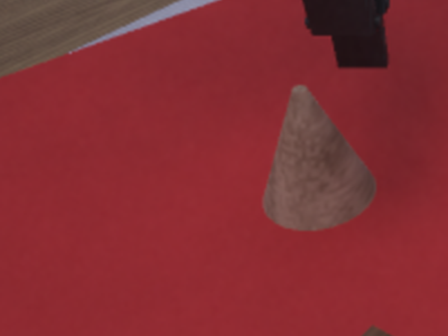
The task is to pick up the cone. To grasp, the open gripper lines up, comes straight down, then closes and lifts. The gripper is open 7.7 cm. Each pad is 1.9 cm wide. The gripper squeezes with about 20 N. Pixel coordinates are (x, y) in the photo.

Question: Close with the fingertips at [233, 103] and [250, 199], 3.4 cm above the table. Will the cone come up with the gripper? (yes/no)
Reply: no
